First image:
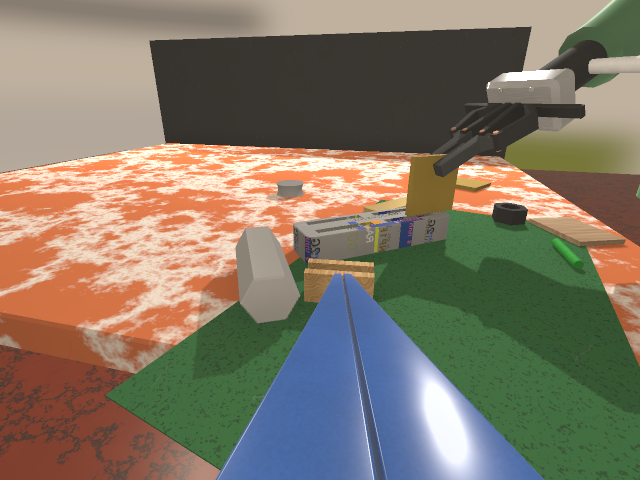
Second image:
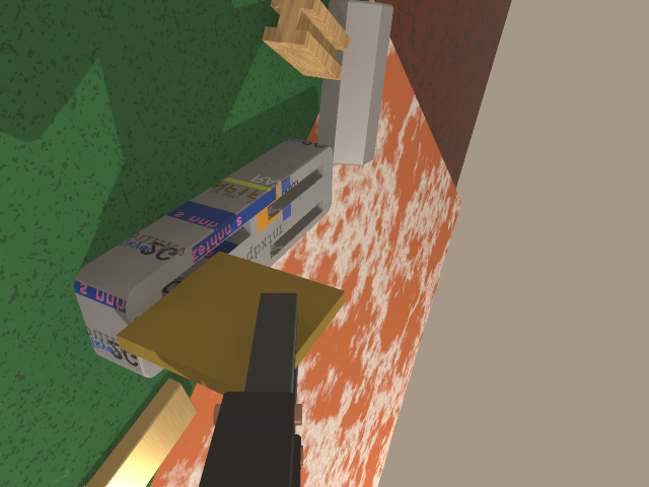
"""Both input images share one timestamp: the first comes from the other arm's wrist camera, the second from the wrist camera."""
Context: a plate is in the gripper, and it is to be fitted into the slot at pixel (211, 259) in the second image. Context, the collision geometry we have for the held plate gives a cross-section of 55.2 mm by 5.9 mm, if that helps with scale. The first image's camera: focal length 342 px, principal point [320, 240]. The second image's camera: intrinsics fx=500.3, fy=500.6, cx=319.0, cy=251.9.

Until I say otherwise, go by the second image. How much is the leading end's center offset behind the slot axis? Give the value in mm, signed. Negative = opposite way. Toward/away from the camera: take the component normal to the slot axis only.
-16.8
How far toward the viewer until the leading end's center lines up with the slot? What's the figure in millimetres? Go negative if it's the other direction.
-16.8
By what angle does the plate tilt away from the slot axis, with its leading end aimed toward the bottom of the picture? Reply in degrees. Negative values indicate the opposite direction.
0
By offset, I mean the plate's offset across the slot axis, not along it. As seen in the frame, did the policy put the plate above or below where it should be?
Below
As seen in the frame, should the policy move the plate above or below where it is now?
Above
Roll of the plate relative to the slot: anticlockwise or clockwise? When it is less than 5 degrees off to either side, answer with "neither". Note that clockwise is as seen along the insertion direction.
neither
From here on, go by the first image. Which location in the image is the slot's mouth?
[409, 217]
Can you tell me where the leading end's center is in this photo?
[429, 212]
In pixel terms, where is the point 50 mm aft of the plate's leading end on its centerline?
[435, 161]
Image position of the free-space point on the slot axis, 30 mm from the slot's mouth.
[413, 187]
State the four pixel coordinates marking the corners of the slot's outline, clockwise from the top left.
[383, 219], [430, 212], [435, 214], [387, 222]
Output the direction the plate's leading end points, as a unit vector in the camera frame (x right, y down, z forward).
[-0.01, 0.92, 0.38]
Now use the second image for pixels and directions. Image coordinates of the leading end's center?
[174, 294]
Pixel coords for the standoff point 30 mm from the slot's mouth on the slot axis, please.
[274, 279]
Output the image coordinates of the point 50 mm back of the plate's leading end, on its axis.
[291, 338]
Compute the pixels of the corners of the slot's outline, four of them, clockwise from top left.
[160, 289], [250, 220], [251, 235], [164, 306]
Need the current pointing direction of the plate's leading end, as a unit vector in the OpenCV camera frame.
[-0.89, -0.26, 0.39]
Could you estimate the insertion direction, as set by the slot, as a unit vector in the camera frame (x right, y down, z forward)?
[-0.89, -0.26, 0.38]
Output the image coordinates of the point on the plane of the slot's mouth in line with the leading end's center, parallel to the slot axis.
[170, 293]
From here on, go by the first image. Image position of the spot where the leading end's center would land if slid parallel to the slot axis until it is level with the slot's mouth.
[428, 213]
